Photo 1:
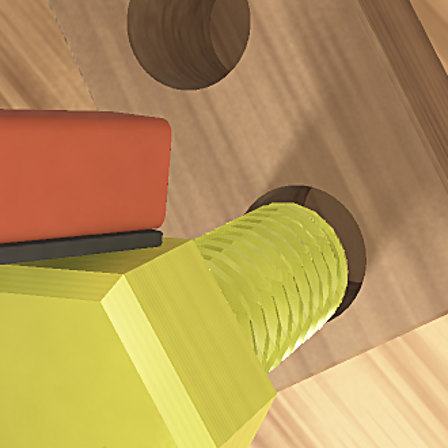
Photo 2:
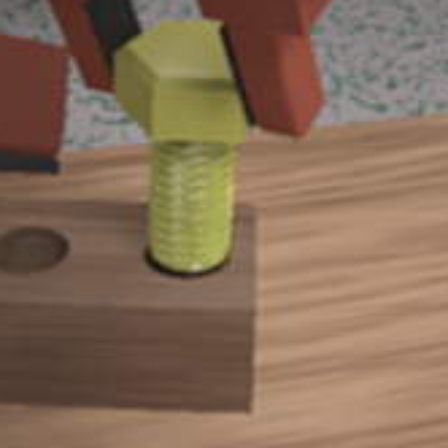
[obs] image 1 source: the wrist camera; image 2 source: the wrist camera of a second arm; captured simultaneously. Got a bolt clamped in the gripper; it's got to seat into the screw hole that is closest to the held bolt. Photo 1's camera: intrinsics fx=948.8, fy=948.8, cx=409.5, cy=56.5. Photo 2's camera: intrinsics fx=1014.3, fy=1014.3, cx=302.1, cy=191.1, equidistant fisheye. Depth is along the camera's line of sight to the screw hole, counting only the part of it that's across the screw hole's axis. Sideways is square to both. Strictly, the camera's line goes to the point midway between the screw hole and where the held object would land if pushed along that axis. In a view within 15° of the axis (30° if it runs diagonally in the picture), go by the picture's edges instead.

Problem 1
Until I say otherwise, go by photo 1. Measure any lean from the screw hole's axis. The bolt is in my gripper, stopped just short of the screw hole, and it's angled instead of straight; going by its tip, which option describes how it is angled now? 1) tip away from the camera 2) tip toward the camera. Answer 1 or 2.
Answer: 2

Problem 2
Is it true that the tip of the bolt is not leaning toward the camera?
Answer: No

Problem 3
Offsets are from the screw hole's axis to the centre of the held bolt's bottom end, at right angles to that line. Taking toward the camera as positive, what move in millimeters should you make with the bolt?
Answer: 1 mm

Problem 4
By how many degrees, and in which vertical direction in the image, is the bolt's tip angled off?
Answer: 2° up

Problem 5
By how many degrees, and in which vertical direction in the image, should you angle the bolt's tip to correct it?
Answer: 2° down
